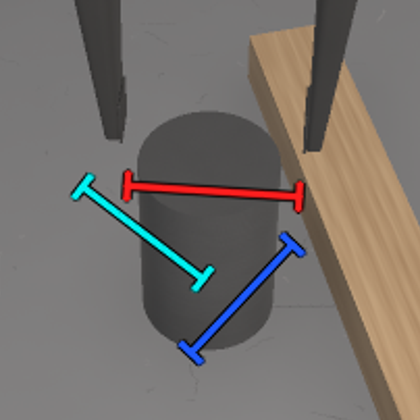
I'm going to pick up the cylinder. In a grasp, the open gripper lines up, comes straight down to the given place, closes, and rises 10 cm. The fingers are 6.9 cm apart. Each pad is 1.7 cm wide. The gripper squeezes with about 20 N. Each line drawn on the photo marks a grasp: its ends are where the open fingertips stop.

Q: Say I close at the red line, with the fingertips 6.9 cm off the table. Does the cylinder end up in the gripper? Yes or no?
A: Yes
